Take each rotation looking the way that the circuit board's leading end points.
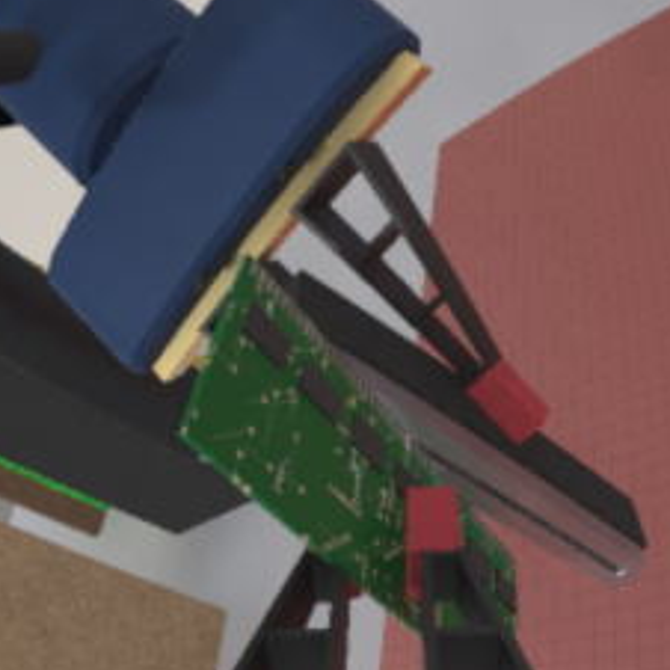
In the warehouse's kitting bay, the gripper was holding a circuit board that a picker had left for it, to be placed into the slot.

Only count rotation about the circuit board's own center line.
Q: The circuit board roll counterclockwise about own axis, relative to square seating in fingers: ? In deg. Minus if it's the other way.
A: 31
